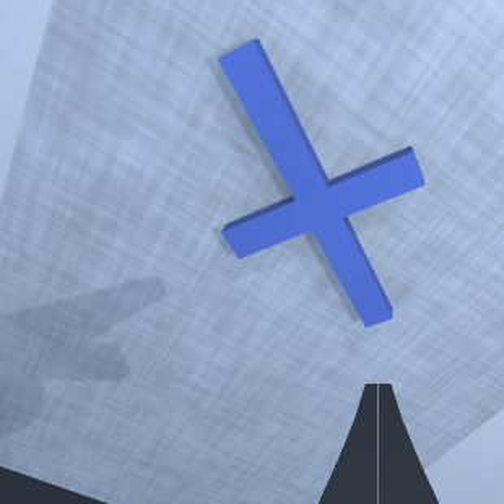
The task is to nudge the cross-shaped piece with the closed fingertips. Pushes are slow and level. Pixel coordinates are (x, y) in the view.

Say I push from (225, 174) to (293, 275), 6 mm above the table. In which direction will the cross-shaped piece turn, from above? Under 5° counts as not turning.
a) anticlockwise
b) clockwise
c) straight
a
